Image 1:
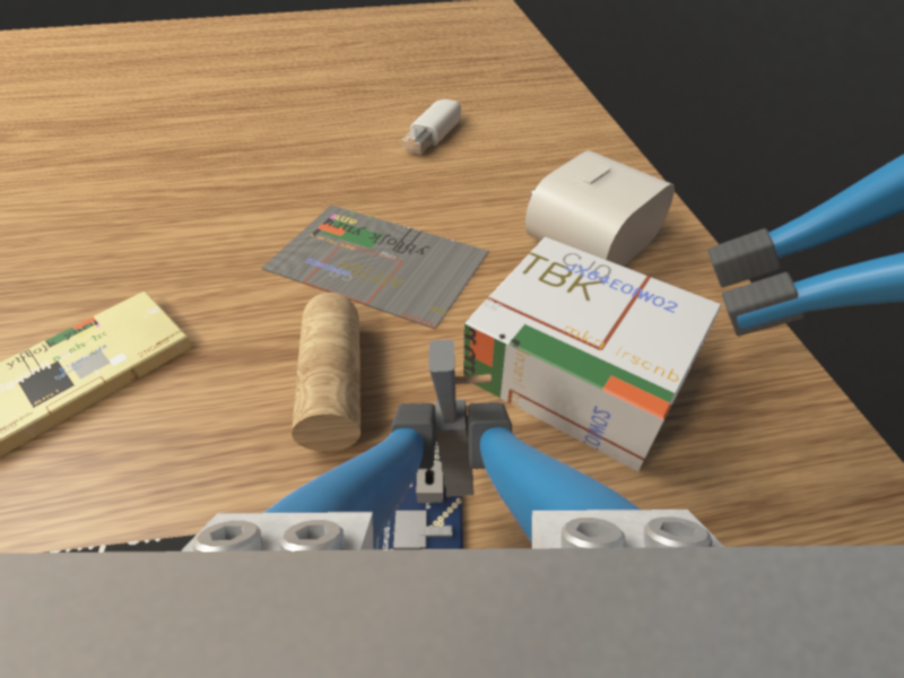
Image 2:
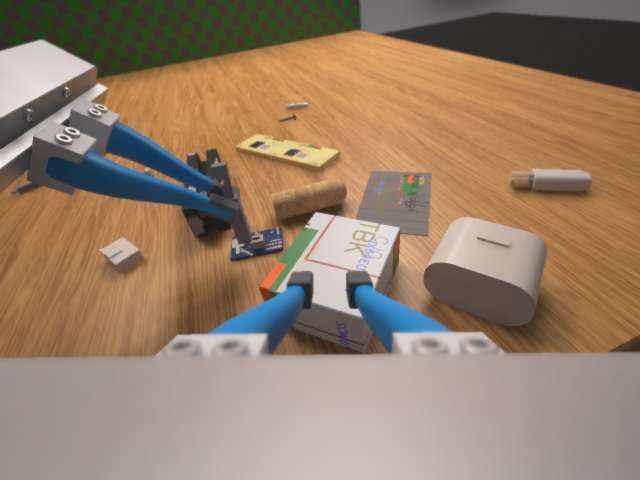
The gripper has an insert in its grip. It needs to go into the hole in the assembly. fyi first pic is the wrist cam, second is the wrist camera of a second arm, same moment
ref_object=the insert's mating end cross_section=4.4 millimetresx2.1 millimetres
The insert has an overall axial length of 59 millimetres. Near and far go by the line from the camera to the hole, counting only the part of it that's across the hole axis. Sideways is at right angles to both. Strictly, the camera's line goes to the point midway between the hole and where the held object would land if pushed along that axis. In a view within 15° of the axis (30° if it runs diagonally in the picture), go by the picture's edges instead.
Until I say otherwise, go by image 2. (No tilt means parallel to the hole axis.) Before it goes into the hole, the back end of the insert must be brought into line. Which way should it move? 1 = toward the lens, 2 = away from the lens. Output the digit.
1
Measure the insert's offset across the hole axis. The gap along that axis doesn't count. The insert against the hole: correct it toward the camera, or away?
away
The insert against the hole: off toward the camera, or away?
toward the camera
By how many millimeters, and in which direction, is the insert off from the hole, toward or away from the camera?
8 mm toward the camera
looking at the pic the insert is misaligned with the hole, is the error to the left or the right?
to the left
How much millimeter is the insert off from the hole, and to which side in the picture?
7 mm to the left
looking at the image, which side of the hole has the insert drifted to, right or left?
left
